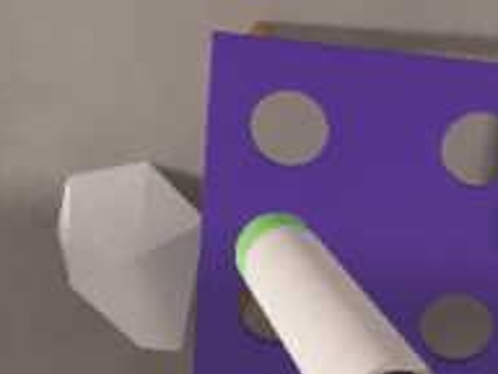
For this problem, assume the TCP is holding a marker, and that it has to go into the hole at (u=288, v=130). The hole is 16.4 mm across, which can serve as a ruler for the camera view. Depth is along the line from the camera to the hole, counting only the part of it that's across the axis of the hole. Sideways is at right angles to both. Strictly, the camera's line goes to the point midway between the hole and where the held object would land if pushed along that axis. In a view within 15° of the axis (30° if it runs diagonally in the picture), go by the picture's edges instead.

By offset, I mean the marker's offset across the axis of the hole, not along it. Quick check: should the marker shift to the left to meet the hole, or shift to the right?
It should shift to the left.

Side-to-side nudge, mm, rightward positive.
-5.6 mm

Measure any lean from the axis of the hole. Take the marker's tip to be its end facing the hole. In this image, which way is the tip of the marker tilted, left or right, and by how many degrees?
Left, 17 degrees

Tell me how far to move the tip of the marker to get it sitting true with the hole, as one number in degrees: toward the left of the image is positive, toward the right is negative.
-17°

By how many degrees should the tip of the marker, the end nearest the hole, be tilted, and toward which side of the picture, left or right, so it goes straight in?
17° to the right

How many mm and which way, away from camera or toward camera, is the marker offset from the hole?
15.8 mm away from the camera.

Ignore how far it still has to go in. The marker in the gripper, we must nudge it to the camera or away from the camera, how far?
To the camera, 15.8 mm.
